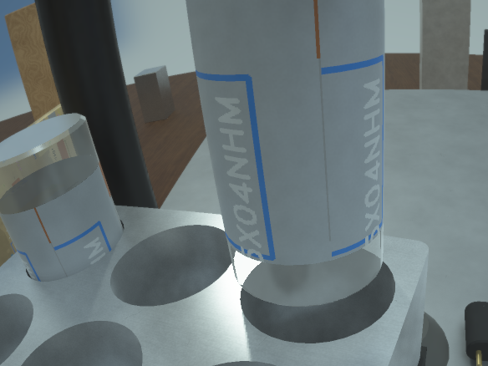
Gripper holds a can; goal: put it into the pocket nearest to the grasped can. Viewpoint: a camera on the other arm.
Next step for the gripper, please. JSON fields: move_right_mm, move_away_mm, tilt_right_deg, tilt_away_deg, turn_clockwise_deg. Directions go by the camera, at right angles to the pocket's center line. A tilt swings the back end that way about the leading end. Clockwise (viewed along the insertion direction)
{"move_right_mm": 2.2, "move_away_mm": -8.1, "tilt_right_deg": -1, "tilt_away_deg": -1, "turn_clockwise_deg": 0}
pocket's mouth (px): (316, 286)
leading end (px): (308, 261)
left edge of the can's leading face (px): (239, 269)
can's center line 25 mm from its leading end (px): (302, 205)
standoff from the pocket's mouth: 0.0065 m
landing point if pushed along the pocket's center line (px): (309, 274)
